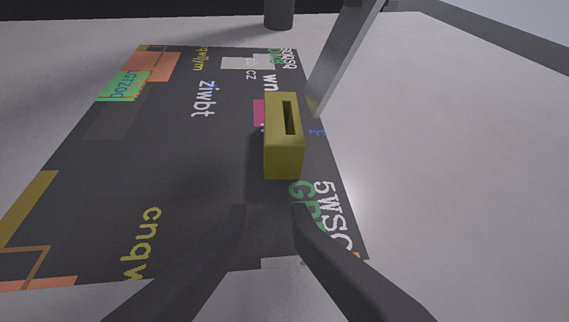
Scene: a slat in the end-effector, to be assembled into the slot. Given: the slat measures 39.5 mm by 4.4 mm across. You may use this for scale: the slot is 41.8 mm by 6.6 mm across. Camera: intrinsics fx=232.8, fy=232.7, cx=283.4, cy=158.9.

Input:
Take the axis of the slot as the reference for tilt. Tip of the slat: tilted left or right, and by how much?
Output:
Left by 17°
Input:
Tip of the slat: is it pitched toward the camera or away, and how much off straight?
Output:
Toward, 7°
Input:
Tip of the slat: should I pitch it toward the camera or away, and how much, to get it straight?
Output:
Away, 7°
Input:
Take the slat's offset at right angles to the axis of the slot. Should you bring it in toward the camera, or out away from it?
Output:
In toward the camera
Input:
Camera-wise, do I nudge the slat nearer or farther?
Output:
nearer
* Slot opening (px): [288, 116]
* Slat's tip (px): [309, 103]
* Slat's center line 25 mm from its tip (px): [325, 73]
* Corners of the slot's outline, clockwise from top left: [282, 100], [290, 100], [295, 134], [285, 134]
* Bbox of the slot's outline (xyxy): [282, 100, 295, 134]
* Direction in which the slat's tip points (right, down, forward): [-0.37, 0.69, 0.62]
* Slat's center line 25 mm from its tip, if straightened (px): [315, 72]
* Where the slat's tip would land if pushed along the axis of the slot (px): [308, 109]
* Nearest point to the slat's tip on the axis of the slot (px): [288, 109]
